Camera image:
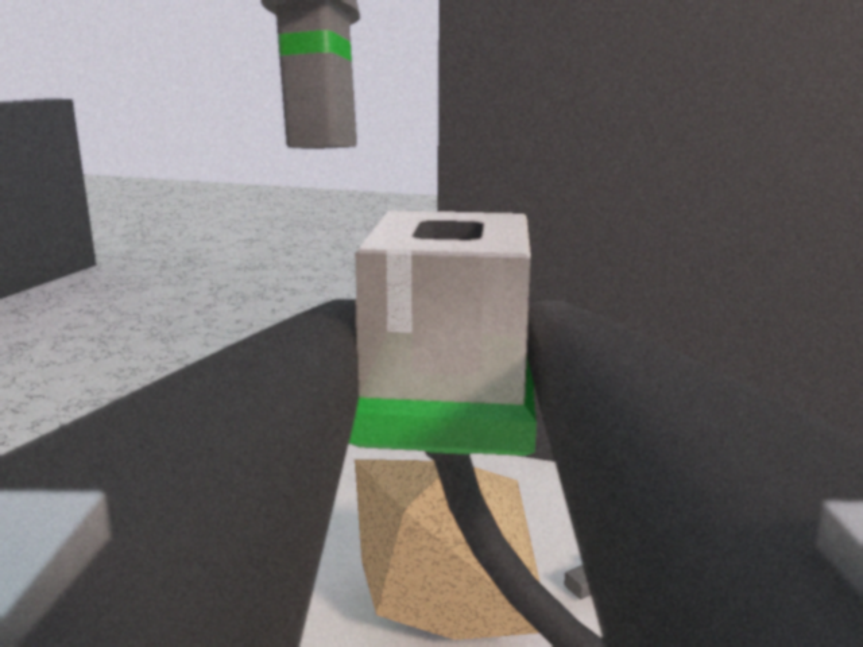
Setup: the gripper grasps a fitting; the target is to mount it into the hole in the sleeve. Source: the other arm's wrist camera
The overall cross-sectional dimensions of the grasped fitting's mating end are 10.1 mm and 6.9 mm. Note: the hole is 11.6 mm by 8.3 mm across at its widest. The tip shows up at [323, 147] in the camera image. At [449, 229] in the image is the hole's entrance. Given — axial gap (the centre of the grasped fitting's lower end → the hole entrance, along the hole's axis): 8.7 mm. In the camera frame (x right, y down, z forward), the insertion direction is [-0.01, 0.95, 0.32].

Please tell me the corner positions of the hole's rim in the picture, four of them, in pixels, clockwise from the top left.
[420, 219], [485, 220], [482, 241], [409, 239]
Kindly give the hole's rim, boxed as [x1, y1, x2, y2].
[409, 219, 485, 241]
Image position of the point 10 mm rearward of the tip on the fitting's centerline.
[317, 65]
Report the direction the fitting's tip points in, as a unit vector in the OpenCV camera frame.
[0.05, 0.98, 0.18]
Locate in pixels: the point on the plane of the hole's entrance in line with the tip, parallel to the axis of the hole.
[325, 215]
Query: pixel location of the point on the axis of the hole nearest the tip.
[450, 156]
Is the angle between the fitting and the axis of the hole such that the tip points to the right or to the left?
right
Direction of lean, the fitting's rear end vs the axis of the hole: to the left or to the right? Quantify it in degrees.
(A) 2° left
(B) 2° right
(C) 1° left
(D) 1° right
A
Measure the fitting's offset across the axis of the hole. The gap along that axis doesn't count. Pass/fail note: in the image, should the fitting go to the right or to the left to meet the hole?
To the right
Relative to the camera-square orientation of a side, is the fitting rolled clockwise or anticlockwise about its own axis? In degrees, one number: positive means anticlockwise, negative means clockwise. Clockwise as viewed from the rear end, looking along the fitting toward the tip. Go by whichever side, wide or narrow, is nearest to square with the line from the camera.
-18
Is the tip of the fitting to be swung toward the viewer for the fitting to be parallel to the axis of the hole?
no
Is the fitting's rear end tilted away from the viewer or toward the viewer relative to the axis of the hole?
away
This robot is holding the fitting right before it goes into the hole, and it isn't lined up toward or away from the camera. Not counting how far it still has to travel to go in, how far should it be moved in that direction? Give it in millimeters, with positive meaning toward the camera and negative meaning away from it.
+9 mm
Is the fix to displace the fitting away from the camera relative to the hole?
No
